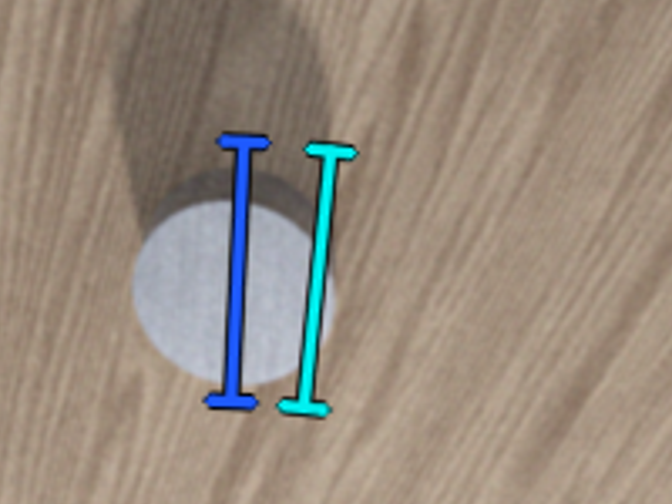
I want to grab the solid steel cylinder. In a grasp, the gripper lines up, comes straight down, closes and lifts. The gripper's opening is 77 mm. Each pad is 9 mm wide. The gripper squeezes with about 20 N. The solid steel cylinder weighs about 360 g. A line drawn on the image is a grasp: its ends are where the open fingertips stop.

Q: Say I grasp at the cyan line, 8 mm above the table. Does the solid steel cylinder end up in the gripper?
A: No
